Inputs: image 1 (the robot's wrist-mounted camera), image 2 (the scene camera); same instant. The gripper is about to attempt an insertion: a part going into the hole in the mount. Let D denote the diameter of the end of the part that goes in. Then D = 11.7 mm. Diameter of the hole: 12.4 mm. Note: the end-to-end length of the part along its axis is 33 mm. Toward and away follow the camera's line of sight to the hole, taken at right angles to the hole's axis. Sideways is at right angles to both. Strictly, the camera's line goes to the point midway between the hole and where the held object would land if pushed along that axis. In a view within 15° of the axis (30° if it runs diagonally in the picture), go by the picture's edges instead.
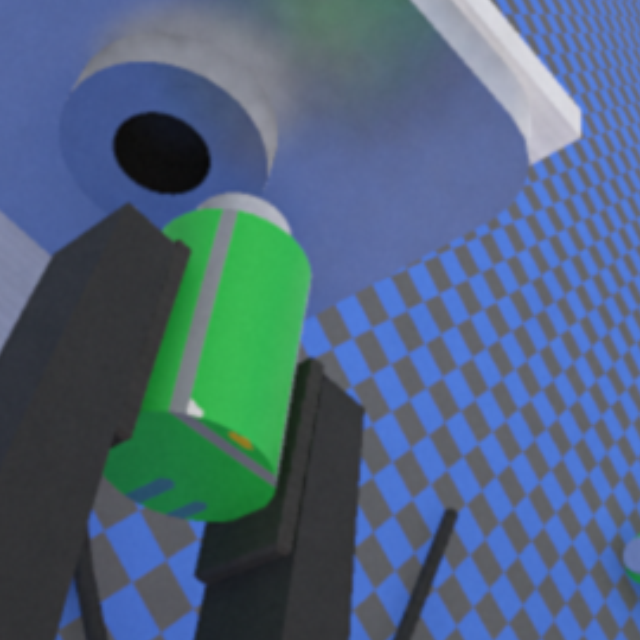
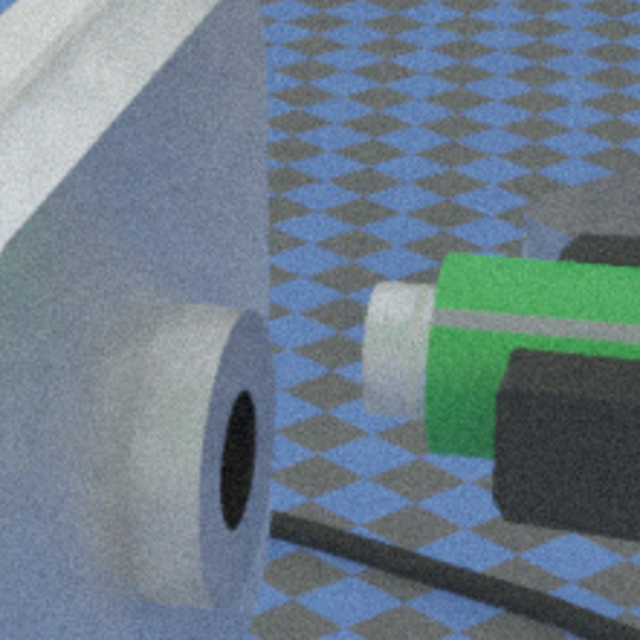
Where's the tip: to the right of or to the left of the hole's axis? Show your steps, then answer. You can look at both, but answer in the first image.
Tip at (241, 230), hole at (161, 154)
Gap along the axis ≈ 9.9 mm
Pushed straight in, it lands at (258, 176)
Its miss has a component of 98.5 px right
Scale that way ≈ 8.33 px/mm
Offset = 98.5 / 8.33 = 11.8 mm
So: Right
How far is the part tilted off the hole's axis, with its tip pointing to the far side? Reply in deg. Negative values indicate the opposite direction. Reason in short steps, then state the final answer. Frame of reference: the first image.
If it were straight, the part would be seen about 43° from end-on
It's seen about 45° from end-on
Its rear end leans 45 - 43 = 2° to the far side, so its tip points to the near side
So: -2
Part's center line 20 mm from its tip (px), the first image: (207, 366)
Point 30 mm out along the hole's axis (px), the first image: (88, 336)
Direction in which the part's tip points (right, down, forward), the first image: [-0.04, -0.65, 0.76]
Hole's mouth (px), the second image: (238, 460)
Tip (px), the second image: (373, 347)
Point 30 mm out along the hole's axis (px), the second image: (579, 496)
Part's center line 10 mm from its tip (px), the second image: (486, 358)
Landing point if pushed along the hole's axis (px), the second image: (264, 337)
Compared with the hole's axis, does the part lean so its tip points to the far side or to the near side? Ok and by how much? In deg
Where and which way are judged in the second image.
Near side, 2°
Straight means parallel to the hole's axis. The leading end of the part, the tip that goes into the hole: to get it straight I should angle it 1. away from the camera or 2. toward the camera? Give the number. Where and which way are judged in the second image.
1
